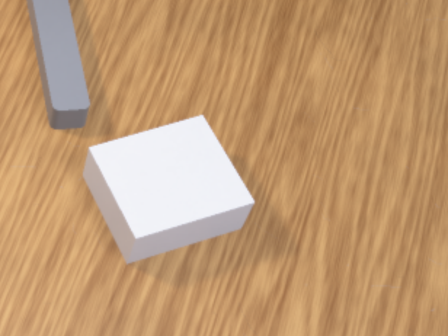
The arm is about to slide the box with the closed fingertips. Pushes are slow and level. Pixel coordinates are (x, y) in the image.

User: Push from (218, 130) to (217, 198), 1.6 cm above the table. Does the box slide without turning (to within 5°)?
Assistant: No.
